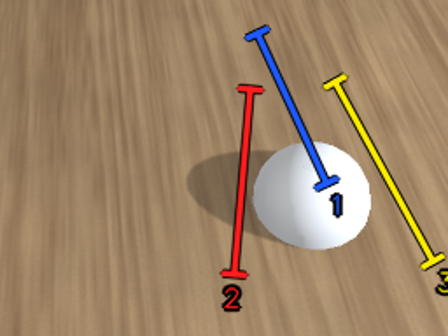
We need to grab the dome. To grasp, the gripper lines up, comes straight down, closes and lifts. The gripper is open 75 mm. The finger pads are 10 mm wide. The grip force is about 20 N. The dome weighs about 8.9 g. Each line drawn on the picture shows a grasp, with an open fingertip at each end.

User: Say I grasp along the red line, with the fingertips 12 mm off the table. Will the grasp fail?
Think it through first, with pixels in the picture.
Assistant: Open fingertips: (234, 274) and (250, 89)
Way in: clear.
Between the pads: nothing. They close 3 mm to the side of it.
Answer: Yes.
